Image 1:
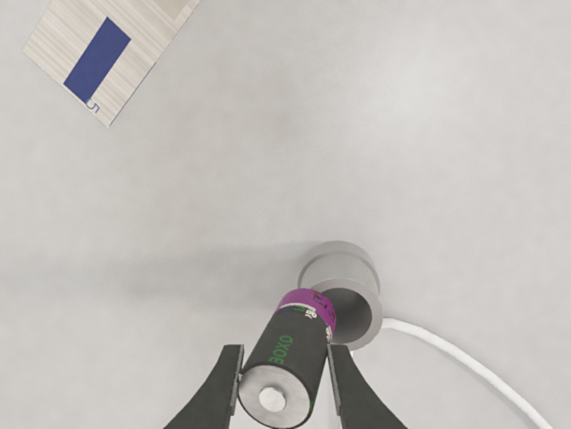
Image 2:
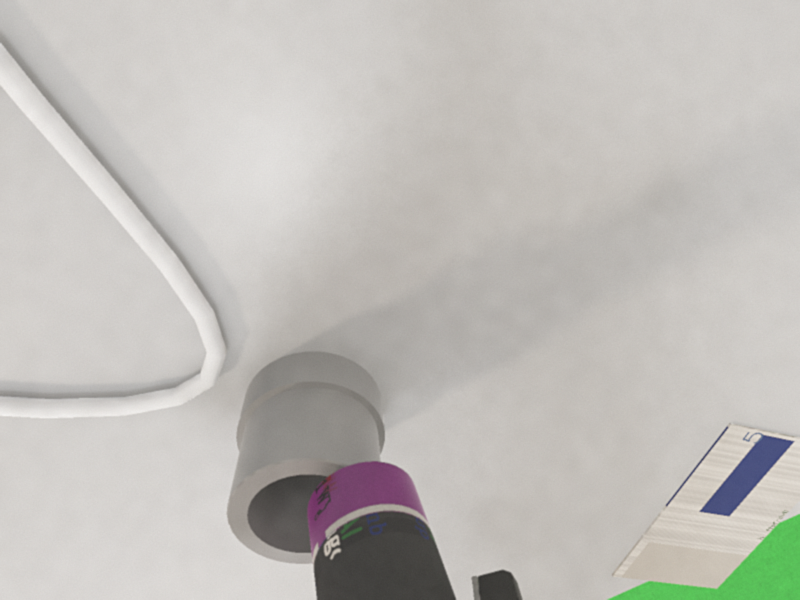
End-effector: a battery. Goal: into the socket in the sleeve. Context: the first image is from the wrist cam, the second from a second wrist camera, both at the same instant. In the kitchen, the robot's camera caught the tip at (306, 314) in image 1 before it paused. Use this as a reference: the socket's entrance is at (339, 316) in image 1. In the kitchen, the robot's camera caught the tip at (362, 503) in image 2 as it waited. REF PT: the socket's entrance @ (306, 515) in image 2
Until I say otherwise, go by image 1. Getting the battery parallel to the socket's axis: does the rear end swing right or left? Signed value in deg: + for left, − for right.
-9
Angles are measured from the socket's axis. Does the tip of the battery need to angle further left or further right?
Further left
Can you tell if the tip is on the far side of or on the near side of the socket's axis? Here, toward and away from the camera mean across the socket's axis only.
Near side
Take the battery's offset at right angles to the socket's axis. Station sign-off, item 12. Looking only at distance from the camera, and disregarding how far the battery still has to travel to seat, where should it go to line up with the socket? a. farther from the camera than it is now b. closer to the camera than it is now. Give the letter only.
a
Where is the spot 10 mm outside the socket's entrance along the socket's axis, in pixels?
(340, 329)
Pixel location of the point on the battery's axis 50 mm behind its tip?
(273, 397)
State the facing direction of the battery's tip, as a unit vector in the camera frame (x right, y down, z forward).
[0.26, -0.28, 0.92]
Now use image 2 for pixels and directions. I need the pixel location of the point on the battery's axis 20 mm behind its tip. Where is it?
(380, 577)
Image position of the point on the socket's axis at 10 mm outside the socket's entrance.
(304, 553)
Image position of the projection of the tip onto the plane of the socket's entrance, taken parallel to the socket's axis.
(362, 496)
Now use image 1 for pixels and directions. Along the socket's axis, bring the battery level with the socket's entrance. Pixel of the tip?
(306, 312)
